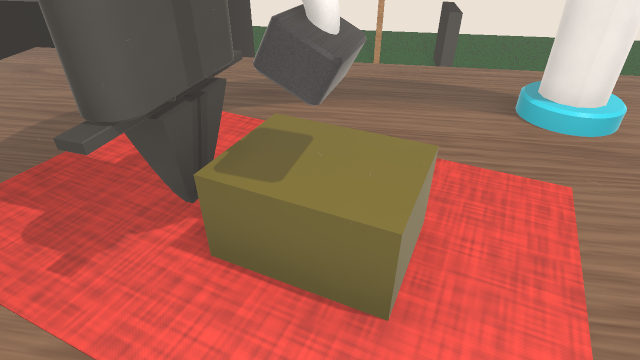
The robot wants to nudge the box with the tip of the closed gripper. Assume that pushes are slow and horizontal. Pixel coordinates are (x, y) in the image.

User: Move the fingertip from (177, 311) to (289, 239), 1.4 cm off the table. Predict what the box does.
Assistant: It slides along with almost no turn.
